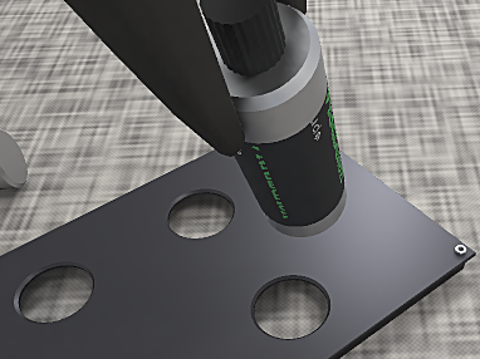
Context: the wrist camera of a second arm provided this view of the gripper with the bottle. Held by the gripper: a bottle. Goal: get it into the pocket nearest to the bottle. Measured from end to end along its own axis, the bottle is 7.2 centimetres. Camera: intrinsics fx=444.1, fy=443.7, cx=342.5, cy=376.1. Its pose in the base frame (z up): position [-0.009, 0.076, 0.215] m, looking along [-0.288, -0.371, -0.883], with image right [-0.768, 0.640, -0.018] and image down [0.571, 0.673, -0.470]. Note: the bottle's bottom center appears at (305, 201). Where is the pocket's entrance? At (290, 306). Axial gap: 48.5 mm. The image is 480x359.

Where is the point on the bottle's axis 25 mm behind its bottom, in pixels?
(289, 153)
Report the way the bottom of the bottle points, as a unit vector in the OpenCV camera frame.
[0.11, 0.20, 0.97]
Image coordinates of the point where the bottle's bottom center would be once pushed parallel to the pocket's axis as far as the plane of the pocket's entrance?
(315, 287)
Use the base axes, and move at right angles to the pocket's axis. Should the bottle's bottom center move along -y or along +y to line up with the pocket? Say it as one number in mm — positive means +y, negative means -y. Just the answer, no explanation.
1.0
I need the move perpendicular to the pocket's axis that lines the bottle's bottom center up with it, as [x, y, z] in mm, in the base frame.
[14.7, 1.0, 0.0]
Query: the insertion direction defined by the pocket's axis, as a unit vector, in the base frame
[0.00, 0.00, -1.00]
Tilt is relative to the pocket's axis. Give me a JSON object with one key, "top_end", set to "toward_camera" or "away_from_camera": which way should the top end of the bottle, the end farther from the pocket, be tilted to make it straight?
{"top_end": "away_from_camera"}
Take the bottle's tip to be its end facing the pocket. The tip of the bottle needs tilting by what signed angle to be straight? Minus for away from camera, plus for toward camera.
+15.2°
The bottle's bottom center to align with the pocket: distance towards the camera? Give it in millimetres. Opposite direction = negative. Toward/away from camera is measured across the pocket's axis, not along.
8.3
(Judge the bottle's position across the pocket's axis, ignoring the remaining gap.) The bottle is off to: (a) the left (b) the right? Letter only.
b
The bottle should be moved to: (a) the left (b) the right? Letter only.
a
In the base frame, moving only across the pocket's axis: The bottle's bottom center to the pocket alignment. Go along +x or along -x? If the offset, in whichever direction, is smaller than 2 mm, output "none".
+x
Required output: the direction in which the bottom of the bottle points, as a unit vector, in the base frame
[-0.25, -0.15, -0.96]
